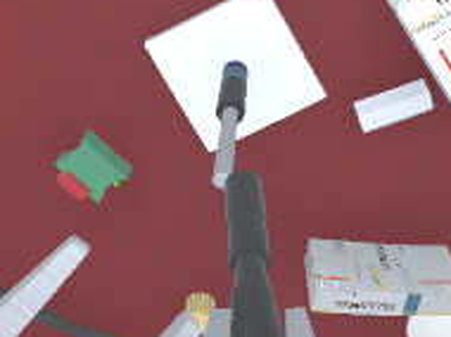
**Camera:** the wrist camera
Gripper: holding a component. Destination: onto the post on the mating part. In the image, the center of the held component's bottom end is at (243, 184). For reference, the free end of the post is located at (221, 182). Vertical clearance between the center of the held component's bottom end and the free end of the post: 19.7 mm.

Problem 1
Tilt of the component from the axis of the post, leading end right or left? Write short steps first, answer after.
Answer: Leading end at (243, 184)
50 mm back along its center line: (251, 275)
If it were straight, that would be at (238, 275)
The difference has a component of 13.2 px right
At about 4.21 px/mm, that's 13.2 / 4.21 = 3.1 mm
Its tail end leans asin(3.1 / 50) = 4° that way, so its leading end points left
Final answer: left
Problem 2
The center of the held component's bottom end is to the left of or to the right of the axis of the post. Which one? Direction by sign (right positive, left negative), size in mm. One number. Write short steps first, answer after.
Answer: Leading end at (243, 184), post at (221, 182)
Gap along the axis ≈ 19.7 mm
Pushed straight on, it lands at (244, 158)
Its miss has a component of 20.4 px right
Scale that way ≈ 3.0 px/mm
Offset = 20.4 / 3.0 = 6.8 mm
Final answer: 6.8
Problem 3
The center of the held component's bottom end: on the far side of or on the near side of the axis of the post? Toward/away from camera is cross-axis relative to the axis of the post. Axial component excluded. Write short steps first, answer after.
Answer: Leading end at (243, 184), post at (221, 182)
Gap along the axis ≈ 19.7 mm
Pushed straight on, it lands at (244, 158)
Its miss has a component of 26.1 px to the near side
Scale that way ≈ 2.55 px/mm
Offset = 26.1 / 2.55 = 10.2 mm
Final answer: near side
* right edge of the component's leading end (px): (261, 185)
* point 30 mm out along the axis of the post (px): (216, 226)
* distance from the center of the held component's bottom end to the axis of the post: 12.3 mm
